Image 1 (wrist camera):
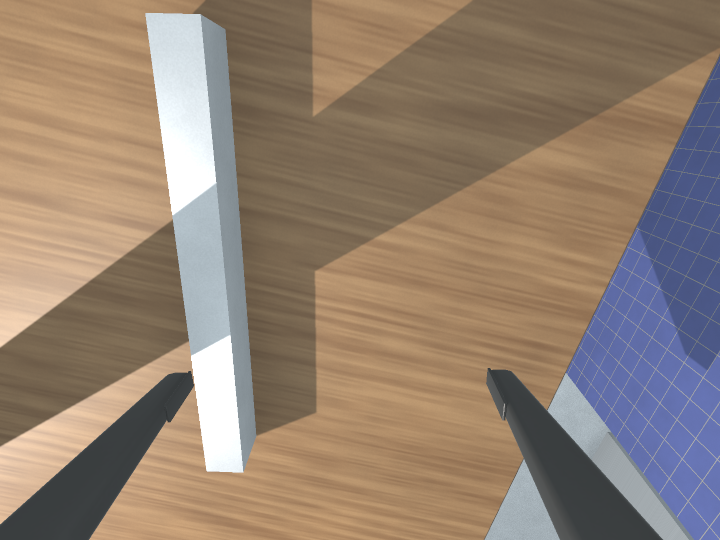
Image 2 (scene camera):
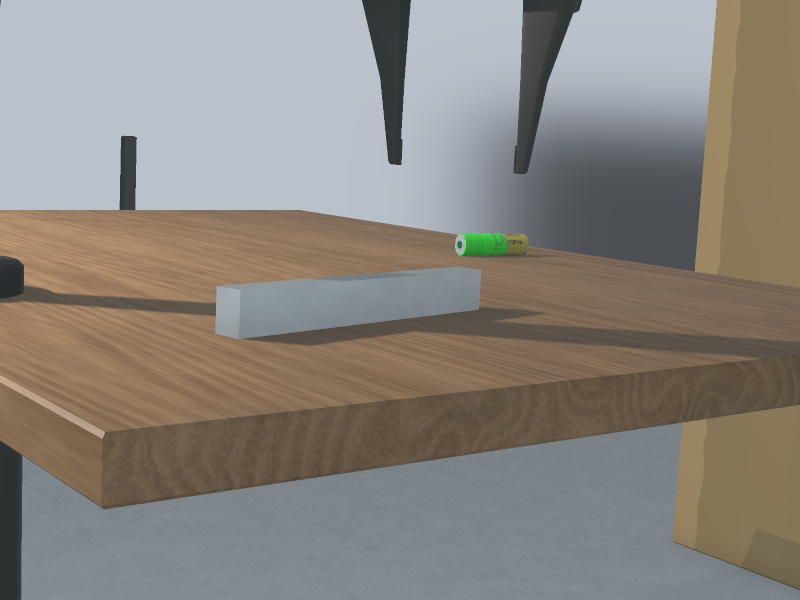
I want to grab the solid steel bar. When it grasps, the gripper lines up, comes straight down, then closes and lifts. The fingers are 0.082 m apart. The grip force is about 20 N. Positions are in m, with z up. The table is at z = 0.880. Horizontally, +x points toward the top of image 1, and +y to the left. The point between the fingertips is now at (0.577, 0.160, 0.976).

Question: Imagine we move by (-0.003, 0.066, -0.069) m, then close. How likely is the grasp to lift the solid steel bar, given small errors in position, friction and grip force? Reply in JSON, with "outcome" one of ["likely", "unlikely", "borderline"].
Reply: {"outcome": "unlikely"}

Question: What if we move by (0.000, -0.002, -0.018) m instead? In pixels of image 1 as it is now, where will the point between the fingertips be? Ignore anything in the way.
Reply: (348, 343)

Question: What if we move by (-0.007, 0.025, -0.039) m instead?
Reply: (279, 329)
